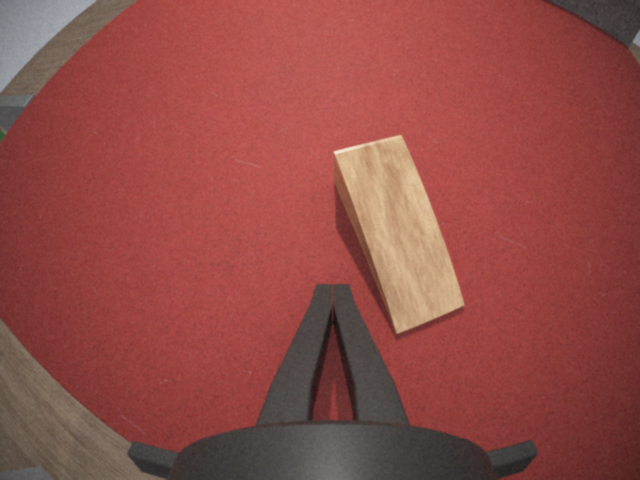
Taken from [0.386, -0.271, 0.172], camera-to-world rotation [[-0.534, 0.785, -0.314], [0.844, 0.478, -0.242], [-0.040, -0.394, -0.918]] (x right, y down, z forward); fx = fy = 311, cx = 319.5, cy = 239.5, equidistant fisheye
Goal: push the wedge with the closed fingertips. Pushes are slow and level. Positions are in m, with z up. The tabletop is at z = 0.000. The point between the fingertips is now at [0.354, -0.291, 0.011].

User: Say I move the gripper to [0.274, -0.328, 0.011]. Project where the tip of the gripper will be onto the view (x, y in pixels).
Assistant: [348, 160]

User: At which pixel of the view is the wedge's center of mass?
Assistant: [390, 211]

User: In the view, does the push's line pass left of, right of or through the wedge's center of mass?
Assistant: Left of it

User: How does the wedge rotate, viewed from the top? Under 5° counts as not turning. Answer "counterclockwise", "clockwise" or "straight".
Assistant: clockwise
